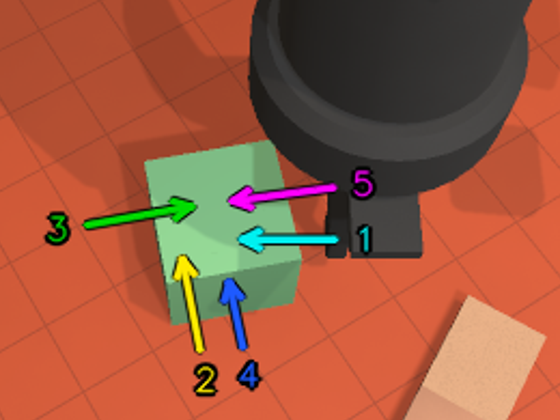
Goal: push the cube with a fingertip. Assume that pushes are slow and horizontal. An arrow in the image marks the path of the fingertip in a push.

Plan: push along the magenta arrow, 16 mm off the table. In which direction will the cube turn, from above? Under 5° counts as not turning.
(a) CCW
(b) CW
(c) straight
a
